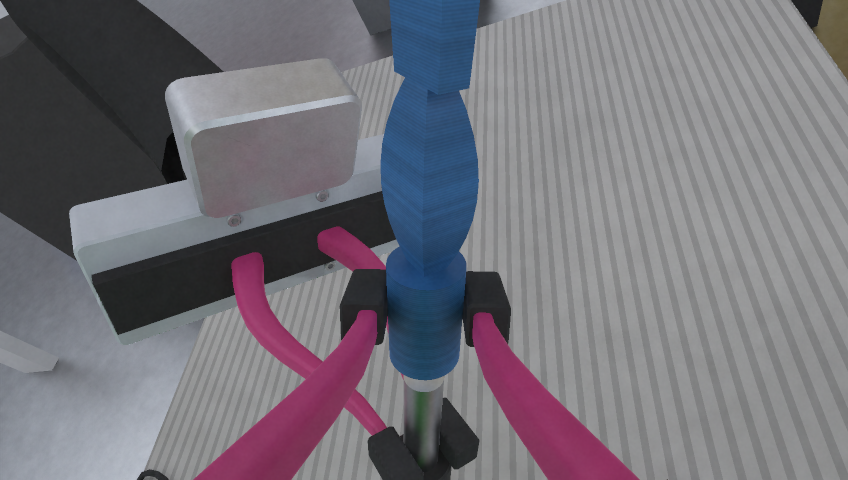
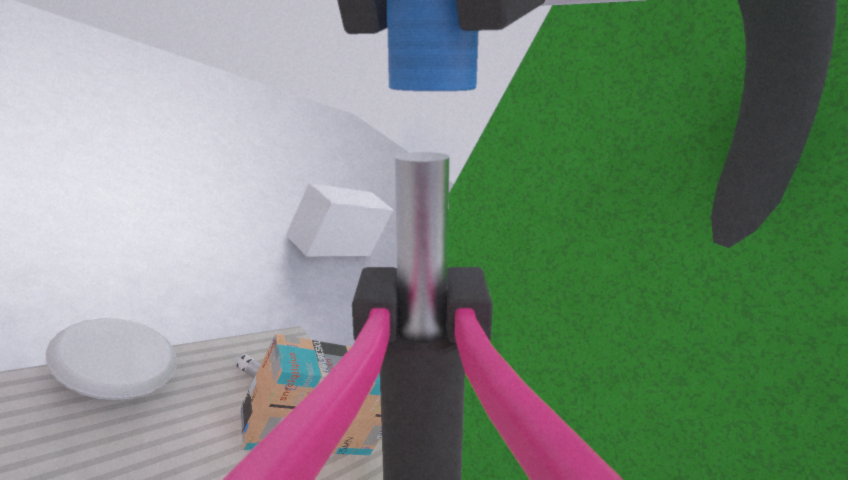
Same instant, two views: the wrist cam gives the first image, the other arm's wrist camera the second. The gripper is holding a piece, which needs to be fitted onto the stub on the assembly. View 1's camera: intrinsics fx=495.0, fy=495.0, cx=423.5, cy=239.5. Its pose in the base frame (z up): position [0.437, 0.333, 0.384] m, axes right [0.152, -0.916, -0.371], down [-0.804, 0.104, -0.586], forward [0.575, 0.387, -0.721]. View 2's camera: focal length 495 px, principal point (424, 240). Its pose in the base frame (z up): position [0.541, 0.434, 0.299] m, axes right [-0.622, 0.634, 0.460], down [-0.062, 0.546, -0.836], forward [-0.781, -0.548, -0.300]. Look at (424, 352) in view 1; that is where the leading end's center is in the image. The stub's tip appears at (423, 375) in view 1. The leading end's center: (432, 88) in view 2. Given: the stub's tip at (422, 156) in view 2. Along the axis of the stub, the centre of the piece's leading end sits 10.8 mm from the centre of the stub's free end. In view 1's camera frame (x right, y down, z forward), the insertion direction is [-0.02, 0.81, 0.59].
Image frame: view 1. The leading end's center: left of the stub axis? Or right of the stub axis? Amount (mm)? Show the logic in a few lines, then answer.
Leading end at (424, 352), stub at (423, 375)
Gap along the axis ≈ 10.8 mm
Pushed straight on, it lands at (423, 385)
Its miss has a component of 0.3 px left
Scale that way ≈ 4.45 px/mm
Offset = 0.3 / 4.45 = 0.1 mm
=> 0.1 mm left
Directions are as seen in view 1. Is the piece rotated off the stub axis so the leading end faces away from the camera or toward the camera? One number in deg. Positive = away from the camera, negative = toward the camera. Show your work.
If it were straight, the piece would be seen about 41° from end-on
It's seen about 42° from end-on
Its back end leans 42 - 41 = 1° away from the camera, so its leading end points toward the camera
=> -1
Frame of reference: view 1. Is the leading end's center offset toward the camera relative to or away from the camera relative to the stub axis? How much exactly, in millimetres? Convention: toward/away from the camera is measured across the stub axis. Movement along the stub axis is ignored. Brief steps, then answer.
View 1: leading end at (424, 352), stub at (423, 375)
View 2: leading end at (432, 88), stub at (422, 156)
Let g be the gap along the axis, d the offset away from view 1's camera, and s the offset to the right in view 1
s ≈ -0.1 mm
In view 1 it looks 4.5 mm out along the axis: 0.63 g + 0.78 d = 4.5
In view 2 it looks 11.1 mm out along the axis: 0.99 g - 0.14 d + 0.09 s = 11.1
Solving: g = 10.8 mm, d = -3.0 mm
=> 3.0 mm toward
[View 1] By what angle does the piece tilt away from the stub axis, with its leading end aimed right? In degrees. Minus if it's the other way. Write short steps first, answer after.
Leading end at (424, 352)
50 mm back along its center line: (429, 126)
If it were straight, that would be at (432, 128)
The difference has a component of 3.4 px left
At about 6.65 px/mm, that's 3.4 / 6.65 = 0.5 mm
Its back end leans asin(0.5 / 50) = 1° that way, so its leading end points right
=> +1
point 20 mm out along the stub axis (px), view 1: (426, 311)
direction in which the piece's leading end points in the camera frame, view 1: [-0.01, 0.82, 0.58]
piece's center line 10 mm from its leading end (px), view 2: (433, 23)
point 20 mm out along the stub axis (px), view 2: (422, 28)
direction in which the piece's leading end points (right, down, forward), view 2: [0.00, 0.94, 0.34]
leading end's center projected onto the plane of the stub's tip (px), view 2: (432, 154)
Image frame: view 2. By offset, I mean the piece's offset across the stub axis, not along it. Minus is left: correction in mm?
-1.7 mm
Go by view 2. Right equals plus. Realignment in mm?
-1.7 mm
